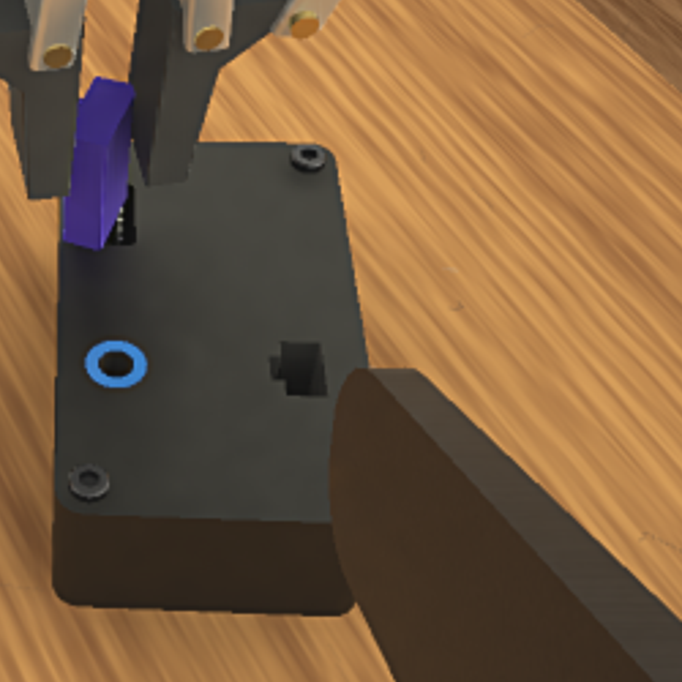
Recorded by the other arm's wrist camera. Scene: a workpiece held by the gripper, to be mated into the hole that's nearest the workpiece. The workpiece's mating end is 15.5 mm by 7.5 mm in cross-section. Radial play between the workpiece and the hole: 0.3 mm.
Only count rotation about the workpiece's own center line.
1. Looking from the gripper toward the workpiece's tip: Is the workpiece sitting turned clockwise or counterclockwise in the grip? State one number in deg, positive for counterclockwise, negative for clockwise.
-31.2

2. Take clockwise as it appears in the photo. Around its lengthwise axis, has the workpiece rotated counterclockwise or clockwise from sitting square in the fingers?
clockwise

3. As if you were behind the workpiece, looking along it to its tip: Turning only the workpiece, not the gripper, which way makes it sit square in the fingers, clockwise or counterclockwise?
counterclockwise
